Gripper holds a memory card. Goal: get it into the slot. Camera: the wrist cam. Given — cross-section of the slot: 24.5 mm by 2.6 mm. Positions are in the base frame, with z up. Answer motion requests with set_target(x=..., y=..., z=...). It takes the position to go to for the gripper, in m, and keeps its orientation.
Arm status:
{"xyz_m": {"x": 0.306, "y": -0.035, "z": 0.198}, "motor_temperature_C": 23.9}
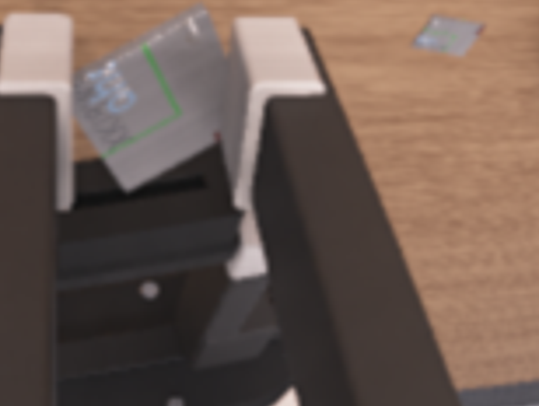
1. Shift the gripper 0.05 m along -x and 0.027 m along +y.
set_target(x=0.256, y=-0.008, z=0.198)
